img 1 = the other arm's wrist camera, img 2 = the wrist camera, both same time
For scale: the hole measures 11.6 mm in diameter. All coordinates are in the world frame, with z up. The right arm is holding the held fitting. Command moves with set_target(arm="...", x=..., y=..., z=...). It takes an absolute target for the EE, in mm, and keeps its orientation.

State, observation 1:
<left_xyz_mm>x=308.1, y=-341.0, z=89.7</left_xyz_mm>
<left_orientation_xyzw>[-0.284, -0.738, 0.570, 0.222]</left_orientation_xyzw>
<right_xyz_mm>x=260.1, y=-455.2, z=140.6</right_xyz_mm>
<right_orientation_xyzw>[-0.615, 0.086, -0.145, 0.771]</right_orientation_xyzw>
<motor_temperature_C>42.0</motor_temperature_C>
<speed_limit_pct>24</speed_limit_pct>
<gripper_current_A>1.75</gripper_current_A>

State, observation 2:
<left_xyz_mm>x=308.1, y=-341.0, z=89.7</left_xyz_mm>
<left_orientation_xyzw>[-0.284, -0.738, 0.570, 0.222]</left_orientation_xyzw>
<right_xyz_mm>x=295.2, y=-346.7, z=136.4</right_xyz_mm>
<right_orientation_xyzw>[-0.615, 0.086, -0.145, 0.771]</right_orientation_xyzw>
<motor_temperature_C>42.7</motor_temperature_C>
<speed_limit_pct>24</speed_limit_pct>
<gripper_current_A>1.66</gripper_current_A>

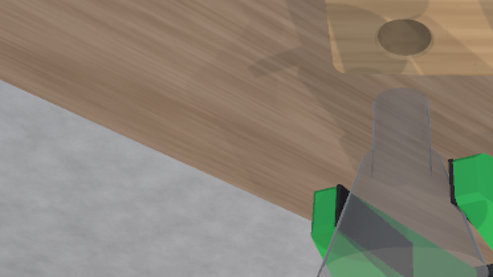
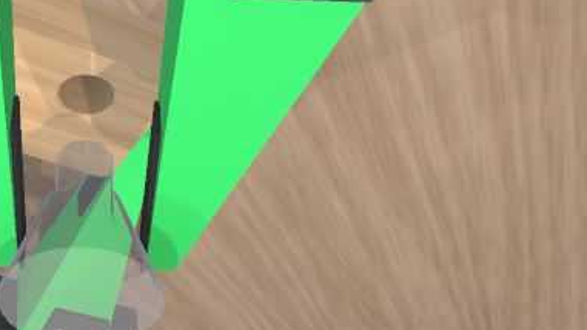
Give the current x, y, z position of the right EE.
x=295.2, y=-346.7, z=136.4
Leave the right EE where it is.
set_target(arm="right", x=295.2, y=-346.7, z=136.4)
